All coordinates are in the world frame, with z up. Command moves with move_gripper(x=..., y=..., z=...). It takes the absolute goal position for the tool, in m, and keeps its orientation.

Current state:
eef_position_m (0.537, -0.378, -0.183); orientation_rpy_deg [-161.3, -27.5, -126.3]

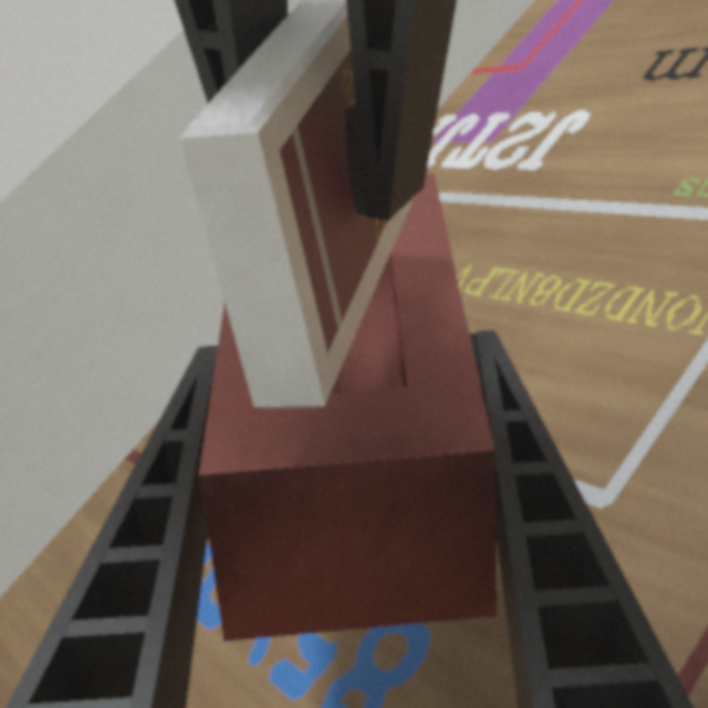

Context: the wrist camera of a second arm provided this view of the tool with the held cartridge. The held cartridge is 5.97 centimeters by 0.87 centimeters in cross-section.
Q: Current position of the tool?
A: (0.537, -0.378, -0.183)
